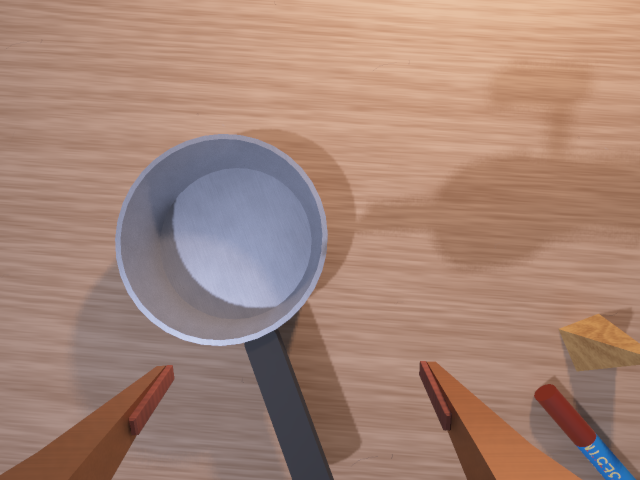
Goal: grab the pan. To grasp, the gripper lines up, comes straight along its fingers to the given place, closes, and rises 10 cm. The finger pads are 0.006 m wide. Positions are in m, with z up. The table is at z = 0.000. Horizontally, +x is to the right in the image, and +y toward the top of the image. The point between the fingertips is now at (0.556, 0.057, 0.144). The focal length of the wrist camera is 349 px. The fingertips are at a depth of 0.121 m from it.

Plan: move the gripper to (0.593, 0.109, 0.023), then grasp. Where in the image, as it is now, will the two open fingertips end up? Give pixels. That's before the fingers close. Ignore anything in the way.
(302, 247) and (422, 245)

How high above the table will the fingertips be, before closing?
0.023 m

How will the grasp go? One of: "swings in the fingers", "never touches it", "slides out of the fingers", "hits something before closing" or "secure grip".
swings in the fingers

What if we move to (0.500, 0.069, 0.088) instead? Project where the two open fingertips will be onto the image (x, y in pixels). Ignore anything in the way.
(113, 316) and (279, 313)

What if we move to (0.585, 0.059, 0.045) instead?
(287, 324) and (422, 322)

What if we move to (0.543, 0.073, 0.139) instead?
(148, 322) and (379, 318)

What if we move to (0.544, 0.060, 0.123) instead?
(169, 347) and (376, 344)
